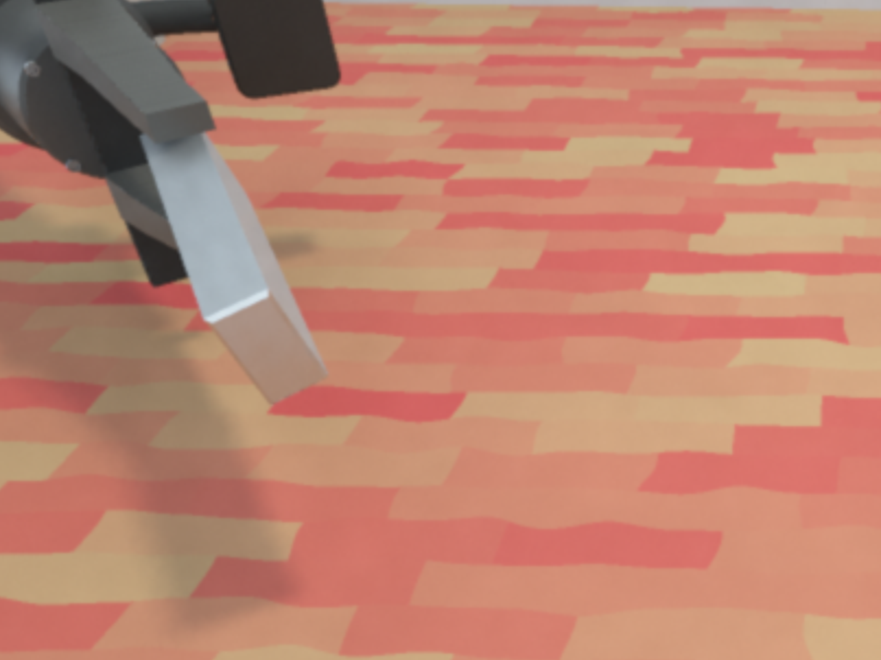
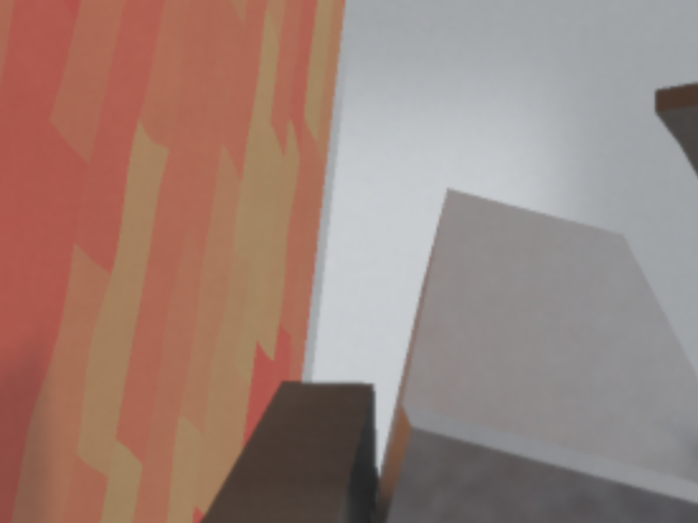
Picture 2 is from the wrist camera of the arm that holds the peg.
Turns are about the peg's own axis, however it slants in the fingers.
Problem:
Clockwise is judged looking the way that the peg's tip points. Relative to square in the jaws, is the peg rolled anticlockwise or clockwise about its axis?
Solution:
Clockwise
